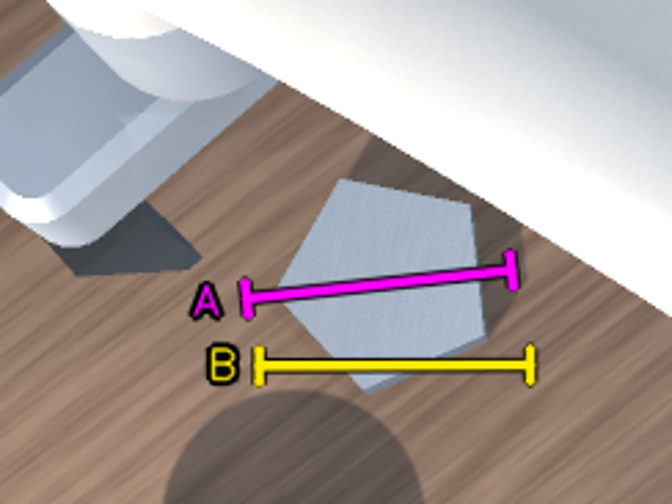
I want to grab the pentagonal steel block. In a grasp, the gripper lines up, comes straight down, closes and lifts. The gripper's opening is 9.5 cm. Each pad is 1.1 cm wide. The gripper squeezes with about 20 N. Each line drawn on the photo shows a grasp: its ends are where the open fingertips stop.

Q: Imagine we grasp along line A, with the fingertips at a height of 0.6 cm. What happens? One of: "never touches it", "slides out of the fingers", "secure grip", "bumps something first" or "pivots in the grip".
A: secure grip
